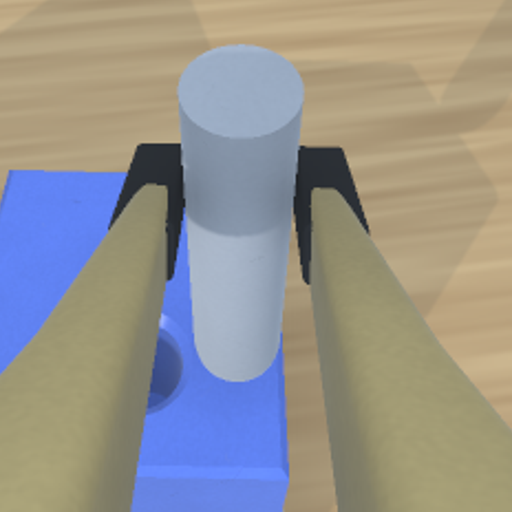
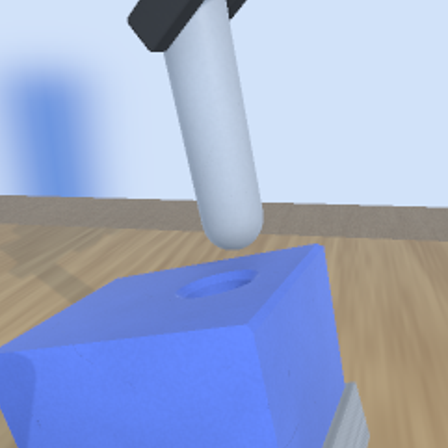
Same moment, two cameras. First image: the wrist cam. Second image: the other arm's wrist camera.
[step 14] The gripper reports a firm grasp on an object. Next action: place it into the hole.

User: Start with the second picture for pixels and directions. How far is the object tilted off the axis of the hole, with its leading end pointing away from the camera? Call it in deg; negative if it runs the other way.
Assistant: 3

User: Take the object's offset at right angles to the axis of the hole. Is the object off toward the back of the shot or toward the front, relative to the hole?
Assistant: Toward the back

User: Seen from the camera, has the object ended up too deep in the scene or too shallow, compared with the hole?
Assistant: Too deep

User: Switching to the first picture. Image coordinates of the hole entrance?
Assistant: [138, 360]

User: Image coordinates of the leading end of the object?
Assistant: [236, 353]

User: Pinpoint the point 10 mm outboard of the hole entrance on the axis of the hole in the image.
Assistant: [136, 332]

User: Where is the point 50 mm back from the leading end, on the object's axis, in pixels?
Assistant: [239, 183]

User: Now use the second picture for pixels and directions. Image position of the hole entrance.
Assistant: [216, 283]

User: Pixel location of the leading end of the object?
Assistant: [238, 248]

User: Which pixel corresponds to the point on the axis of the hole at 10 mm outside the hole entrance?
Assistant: [205, 237]

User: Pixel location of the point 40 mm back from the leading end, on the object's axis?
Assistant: [200, 57]

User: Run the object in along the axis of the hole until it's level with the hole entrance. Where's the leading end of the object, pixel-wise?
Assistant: [241, 262]

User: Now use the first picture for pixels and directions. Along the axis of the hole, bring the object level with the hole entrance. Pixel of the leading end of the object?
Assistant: [236, 362]
